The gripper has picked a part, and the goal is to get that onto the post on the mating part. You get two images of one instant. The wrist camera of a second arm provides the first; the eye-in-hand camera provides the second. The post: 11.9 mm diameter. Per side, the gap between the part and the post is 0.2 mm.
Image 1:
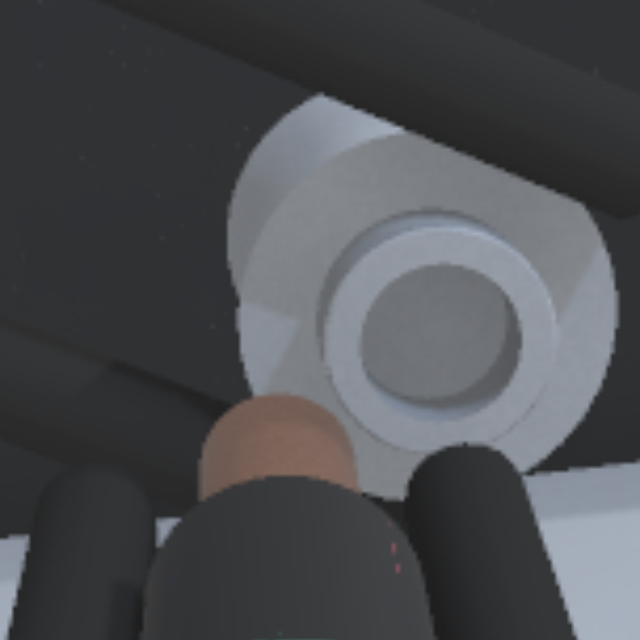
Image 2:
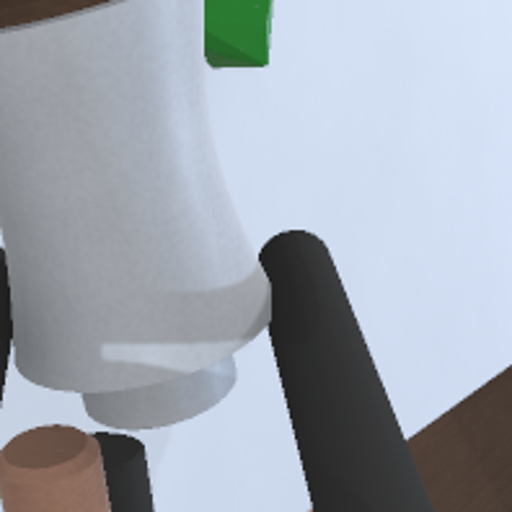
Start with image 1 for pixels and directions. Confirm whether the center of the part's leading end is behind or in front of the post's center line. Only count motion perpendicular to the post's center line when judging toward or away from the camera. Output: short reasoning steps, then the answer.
Image 1: leading end at [441, 343], post at [277, 460]
Image 2: leading end at [161, 390], post at [45, 446]
Let g be the gap along the axis, d the offset away from image 1's camera, and s the offset to the right in image 1
s ≈ 13.8 mm
In image 1 it looks 8.2 mm out along the axis: 0.37 g - 0.92 d + 0.11 s = 8.2
In image 2 it looks 3.7 mm out along the axis: 0.87 g + 0.32 d + 0.37 s = 3.7
Solving: g = 0.9 mm, d = -6.9 mm
Final answer: In front
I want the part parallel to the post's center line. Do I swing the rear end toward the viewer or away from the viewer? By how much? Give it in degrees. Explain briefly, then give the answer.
Leading end at [441, 343]
50 mm back along its center line: [379, 231]
If it were straight, that would be at [394, 183]
The difference has a component of 44.4 px away from the viewer
At about 9.83 px/mm, that's 44.4 / 9.83 = 4.5 mm
Its rear end leans asin(4.5 / 50) = 5° that way, so its leading end points toward the viewer
Final answer: 5° toward
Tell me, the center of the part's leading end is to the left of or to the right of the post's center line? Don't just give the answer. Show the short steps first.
Leading end at [441, 343], post at [277, 460]
Gap along the axis ≈ 1.0 mm
Pushed straight on, it lands at [442, 347]
Its miss has a component of 180.3 px to the right
Scale that way ≈ 13.11 px/mm
Offset = 180.3 / 13.11 = 13.8 mm
Final answer: Right
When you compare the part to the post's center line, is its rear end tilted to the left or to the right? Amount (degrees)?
3° left
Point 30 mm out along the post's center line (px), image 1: [271, 338]
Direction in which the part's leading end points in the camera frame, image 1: [0.04, 0.27, -0.96]
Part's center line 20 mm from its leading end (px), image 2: [120, 231]
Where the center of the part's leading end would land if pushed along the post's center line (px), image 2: [162, 397]
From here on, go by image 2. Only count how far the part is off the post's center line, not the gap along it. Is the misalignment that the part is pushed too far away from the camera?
Yes
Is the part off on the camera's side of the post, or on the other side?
the other side
